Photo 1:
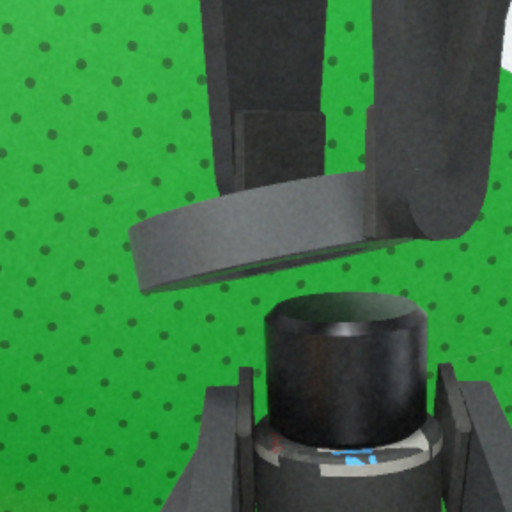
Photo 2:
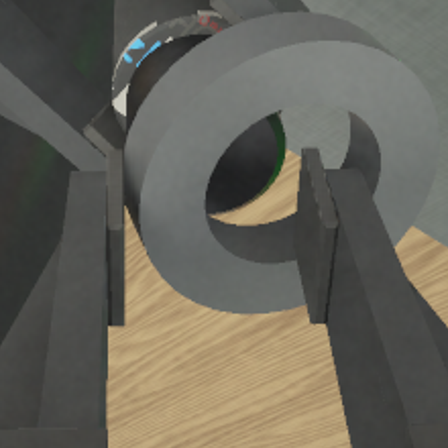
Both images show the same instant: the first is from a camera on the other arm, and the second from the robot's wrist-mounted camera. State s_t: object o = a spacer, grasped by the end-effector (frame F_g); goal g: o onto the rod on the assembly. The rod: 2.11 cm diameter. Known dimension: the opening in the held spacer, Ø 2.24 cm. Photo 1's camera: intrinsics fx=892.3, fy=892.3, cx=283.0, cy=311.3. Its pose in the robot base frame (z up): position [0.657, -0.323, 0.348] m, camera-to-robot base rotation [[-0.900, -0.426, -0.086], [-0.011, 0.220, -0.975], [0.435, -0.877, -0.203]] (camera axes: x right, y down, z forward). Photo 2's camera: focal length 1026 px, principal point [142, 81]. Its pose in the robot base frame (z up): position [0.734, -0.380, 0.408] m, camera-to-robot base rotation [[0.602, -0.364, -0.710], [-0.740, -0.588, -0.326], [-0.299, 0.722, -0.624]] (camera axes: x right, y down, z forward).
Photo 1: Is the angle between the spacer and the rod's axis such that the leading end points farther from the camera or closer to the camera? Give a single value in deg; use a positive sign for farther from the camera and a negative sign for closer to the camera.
-12
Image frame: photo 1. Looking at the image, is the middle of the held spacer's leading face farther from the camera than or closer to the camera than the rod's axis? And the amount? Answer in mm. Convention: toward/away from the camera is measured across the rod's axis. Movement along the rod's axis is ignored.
farther, 3 mm
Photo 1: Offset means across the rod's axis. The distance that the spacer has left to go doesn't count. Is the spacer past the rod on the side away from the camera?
Yes
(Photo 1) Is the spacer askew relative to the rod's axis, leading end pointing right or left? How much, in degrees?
right, 10 deg
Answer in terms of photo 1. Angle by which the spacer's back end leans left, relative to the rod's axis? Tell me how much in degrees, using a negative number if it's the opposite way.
10
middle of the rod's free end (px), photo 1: [344, 306]
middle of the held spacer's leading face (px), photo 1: [284, 265]
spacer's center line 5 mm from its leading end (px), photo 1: [276, 227]
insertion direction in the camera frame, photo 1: [0.03, 0.98, 0.22]
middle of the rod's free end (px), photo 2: [206, 155]
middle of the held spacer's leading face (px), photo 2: [268, 150]
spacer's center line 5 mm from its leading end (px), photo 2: [284, 172]
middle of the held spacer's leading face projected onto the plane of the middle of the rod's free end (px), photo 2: [263, 129]
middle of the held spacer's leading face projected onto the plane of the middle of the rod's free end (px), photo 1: [285, 303]
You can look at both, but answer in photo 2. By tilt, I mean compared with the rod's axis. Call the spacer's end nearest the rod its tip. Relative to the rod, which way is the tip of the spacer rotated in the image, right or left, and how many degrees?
Left, 15 degrees
